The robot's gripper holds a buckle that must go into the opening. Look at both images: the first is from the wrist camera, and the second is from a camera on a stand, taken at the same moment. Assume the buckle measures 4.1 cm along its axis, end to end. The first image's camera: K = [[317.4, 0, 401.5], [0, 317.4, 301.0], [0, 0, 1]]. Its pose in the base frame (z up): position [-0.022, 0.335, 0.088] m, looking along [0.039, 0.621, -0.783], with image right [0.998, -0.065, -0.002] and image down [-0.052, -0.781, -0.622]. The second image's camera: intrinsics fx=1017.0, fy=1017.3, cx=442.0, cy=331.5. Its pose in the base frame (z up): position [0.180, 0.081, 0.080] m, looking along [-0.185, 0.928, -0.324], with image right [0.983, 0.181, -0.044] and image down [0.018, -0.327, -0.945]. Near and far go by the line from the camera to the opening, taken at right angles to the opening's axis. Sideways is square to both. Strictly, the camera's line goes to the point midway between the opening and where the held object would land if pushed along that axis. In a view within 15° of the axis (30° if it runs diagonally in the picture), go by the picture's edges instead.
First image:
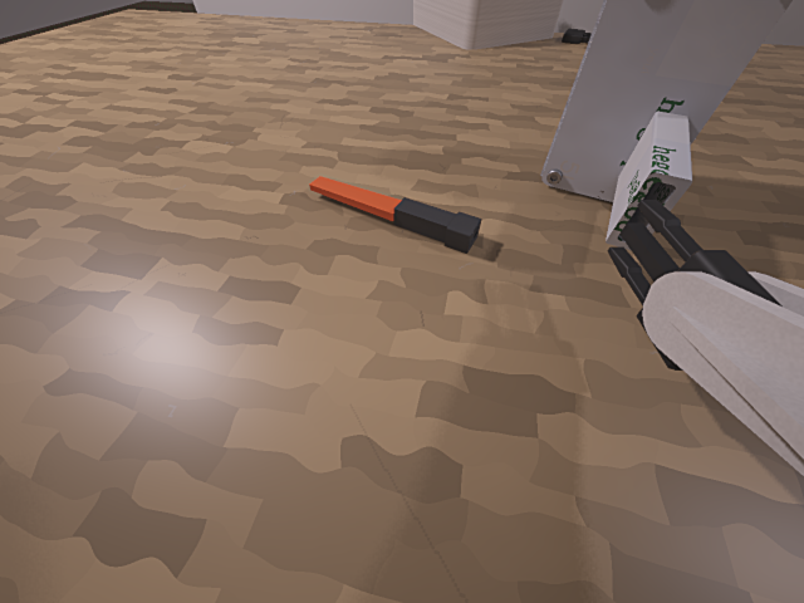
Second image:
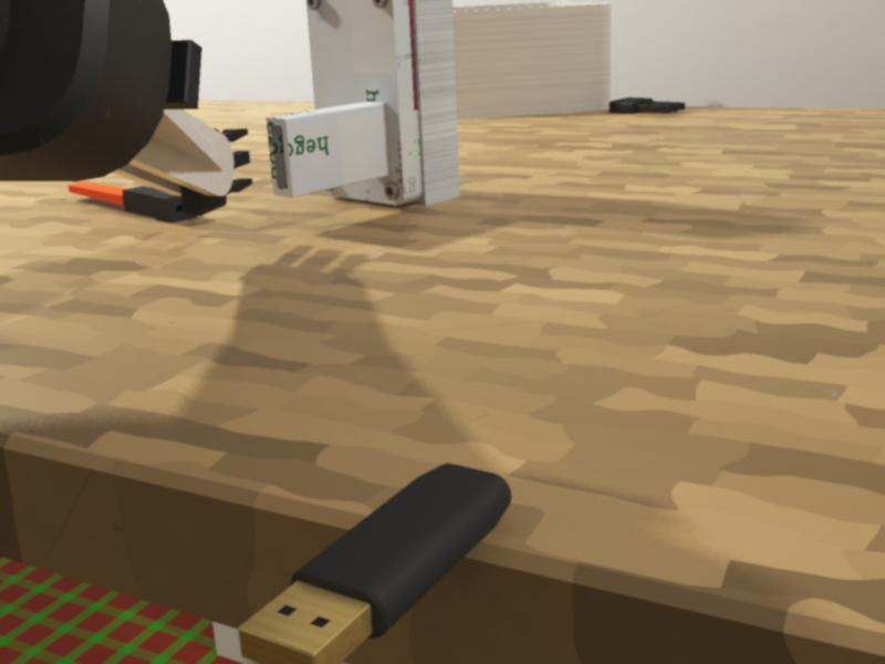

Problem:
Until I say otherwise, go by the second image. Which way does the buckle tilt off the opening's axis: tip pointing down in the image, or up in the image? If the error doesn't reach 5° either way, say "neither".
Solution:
neither

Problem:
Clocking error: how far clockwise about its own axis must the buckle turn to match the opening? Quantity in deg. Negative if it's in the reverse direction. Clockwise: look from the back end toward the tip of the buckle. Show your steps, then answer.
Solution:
Across its tip, its midline runs from (241, 128) to (246, 184)
Matched to the opening, that would run from (241, 128) to (246, 184)
So it's rolled about 0°
Answer: 0

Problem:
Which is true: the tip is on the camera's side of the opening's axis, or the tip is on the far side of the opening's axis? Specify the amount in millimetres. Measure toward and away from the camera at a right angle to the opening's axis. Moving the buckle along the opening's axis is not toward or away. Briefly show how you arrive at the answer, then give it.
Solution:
The second image: tip at (244, 156), opening at (279, 157)
The first image: tip at (630, 227), opening at (643, 215)
Let g be the gap along the axis, d the offset away from the second image's camera, and s the offset downward in the second image
s ≈ -2.6 mm
In the second image it looks 11.5 mm out along the axis: 0.79 g + 0.61 d = 11.5
In the first image it looks -3.0 mm across the axis (right is positive): -0.97 d - 0.24 s = -3.0
Solving: g = 11.7 mm, d = 3.7 mm
Answer: Far side, 3.7 mm

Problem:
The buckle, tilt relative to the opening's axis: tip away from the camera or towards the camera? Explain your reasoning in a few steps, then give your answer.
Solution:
If it were straight, the buckle would be seen about 54° from end-on
It's seen about 26° from end-on
Its back end leans 54 - 26 = 28° towards the camera, so its tip points away from the camera
Answer: Away

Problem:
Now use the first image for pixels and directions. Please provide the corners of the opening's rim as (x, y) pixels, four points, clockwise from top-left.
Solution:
(655, 181), (678, 186), (634, 244), (615, 239)

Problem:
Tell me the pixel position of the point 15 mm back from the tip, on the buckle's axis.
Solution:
(656, 262)

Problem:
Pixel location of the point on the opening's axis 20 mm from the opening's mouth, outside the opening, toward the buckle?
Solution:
(640, 253)

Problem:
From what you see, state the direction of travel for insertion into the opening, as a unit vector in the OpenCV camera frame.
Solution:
[0.47, -0.69, 0.55]

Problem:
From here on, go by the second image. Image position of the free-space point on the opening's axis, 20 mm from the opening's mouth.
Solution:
(232, 166)

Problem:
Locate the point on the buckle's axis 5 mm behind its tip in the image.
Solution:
(238, 158)

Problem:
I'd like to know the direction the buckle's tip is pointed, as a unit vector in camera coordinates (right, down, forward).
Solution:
[0.23, -0.30, 0.92]

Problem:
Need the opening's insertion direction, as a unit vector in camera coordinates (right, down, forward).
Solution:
[0.67, -0.27, 0.69]

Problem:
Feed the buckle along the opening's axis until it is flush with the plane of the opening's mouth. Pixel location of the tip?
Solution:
(271, 151)

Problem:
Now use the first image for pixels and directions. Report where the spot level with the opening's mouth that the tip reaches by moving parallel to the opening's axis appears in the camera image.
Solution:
(632, 206)

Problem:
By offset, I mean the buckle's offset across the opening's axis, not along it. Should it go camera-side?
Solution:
No.

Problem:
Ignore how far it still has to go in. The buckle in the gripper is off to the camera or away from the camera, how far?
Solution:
To the camera, 3.3 mm.

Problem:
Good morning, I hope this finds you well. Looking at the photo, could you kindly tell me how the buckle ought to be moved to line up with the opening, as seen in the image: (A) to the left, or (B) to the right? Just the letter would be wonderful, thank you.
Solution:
B

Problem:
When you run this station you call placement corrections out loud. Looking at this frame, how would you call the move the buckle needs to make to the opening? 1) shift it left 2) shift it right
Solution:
2
